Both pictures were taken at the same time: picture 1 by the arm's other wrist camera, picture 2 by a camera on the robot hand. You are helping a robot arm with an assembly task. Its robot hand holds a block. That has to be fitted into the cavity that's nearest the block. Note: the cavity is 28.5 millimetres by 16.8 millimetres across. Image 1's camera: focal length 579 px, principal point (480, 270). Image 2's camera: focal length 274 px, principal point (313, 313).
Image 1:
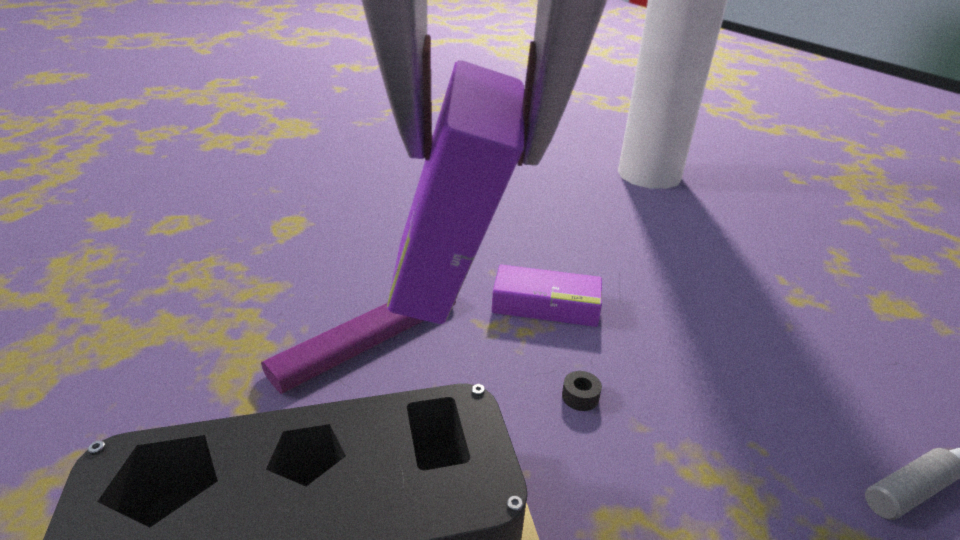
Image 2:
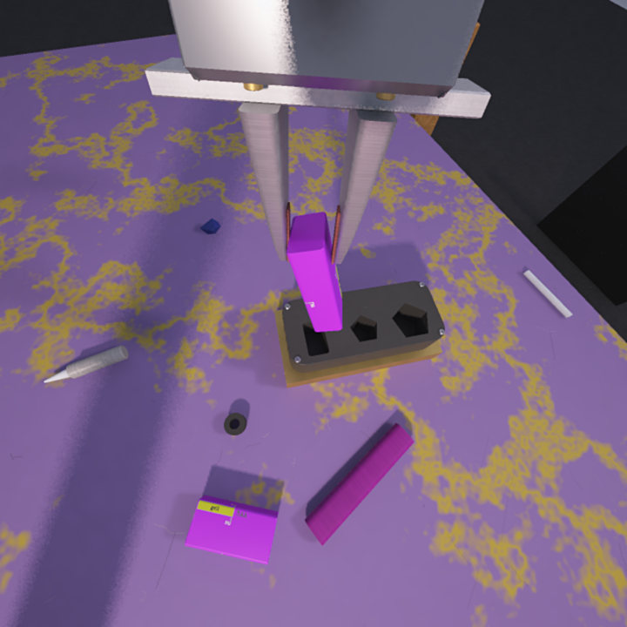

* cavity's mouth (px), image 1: (437, 431)
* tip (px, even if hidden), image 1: (422, 280)
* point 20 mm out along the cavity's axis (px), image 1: (436, 387)
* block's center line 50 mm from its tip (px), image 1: (475, 134)
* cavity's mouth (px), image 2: (315, 337)
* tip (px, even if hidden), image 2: (328, 312)
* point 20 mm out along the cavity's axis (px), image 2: (317, 328)
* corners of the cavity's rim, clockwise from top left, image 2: (301, 323), (322, 320), (330, 352), (308, 356)
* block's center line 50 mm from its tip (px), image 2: (311, 246)
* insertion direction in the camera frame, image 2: [-0.06, 0.41, 0.91]
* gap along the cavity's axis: 57.8 mm
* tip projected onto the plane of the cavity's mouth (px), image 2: (320, 342)
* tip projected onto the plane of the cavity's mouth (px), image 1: (425, 422)
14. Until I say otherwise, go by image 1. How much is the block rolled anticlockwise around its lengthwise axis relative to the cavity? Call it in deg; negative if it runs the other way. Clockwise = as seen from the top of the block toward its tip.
-14
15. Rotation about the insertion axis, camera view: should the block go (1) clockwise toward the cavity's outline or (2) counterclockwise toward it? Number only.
2
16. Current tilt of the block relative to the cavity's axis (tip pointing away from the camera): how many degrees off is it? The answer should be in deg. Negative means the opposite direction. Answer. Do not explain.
14
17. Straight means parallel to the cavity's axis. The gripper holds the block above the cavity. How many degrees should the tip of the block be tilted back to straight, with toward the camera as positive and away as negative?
+14°
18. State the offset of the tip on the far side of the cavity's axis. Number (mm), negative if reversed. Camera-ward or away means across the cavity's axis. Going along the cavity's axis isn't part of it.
4.1
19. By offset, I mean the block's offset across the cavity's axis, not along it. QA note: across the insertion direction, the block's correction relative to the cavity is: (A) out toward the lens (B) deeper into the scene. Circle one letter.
A
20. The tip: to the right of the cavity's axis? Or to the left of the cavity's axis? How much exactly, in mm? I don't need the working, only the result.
left, 3.7 mm
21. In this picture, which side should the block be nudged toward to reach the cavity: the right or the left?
It should be nudged toward the right.
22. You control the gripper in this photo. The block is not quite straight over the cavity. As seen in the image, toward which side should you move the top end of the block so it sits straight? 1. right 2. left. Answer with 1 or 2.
2
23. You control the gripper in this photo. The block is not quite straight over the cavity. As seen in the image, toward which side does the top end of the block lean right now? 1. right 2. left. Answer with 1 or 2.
1
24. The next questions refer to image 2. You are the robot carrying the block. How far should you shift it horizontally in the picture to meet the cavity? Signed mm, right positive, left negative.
-4.7 mm
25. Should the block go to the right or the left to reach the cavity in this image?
The left
